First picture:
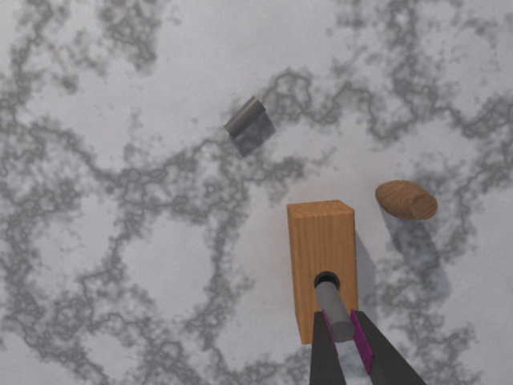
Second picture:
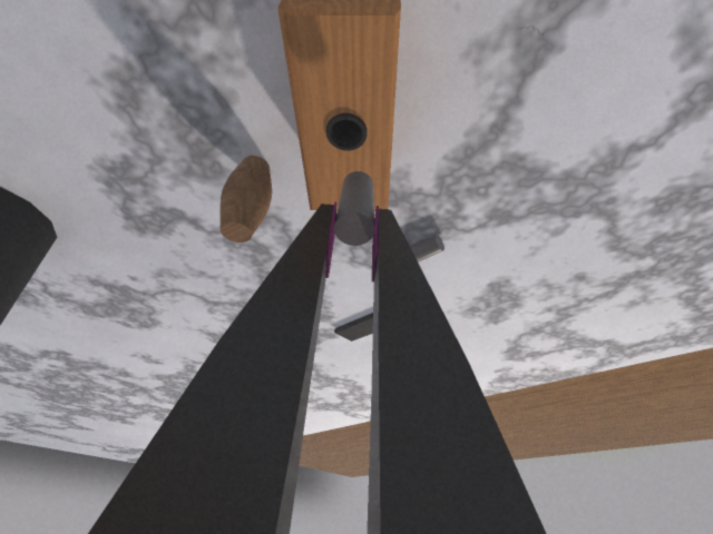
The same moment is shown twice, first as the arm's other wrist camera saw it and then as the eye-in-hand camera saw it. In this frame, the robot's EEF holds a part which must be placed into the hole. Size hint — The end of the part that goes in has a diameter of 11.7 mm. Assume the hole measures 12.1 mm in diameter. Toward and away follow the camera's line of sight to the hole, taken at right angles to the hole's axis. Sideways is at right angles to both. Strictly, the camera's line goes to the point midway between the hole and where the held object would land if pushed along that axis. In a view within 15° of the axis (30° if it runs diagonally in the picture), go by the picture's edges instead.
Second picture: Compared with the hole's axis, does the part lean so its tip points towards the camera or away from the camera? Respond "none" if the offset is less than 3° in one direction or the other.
Away
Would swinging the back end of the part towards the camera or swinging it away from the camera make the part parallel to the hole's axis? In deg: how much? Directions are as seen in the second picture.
Away, 12°
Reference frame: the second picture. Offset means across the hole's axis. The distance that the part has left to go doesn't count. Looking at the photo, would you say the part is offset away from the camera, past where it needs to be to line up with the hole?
Yes
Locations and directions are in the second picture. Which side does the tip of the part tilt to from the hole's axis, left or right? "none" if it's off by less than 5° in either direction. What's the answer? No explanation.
none
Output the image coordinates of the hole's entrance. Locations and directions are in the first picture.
(327, 284)
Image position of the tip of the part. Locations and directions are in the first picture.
(325, 290)
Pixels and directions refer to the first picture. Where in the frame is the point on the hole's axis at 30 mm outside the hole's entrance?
(342, 313)
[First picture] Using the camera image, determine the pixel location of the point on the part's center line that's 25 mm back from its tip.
(339, 328)
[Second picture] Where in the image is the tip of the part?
(358, 184)
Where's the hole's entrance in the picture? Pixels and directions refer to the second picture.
(346, 134)
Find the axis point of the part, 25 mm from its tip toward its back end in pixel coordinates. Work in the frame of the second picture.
(354, 226)
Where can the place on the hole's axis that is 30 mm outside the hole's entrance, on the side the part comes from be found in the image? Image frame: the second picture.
(340, 189)
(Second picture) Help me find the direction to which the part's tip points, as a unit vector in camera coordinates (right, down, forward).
[0.05, -0.67, 0.74]
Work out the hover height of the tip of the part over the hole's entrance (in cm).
1.93 cm
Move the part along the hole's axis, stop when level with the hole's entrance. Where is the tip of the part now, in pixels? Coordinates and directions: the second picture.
(360, 150)
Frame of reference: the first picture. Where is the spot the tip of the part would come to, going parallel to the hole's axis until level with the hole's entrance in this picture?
(317, 273)
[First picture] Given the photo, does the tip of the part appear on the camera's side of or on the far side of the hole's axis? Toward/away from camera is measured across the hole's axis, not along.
Camera's side
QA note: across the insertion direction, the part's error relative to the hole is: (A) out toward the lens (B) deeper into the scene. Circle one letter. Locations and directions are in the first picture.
A
